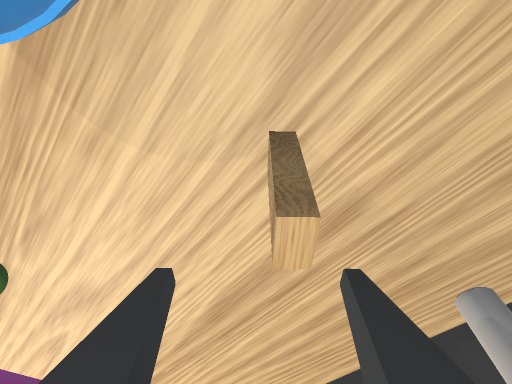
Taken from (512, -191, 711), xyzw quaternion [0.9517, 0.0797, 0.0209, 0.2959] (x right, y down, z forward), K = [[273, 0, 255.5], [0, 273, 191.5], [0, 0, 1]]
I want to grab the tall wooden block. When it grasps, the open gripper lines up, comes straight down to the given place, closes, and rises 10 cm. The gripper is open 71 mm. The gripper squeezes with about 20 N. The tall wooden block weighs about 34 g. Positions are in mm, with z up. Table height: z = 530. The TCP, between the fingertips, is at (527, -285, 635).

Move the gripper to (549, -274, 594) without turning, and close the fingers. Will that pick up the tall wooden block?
Yes

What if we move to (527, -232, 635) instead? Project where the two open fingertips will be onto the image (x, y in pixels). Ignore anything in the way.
(173, 169) and (398, 169)

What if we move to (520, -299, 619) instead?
(168, 264) and (309, 265)

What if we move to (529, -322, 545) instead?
(206, 210) and (297, 211)

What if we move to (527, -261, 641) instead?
(169, 244) and (368, 245)
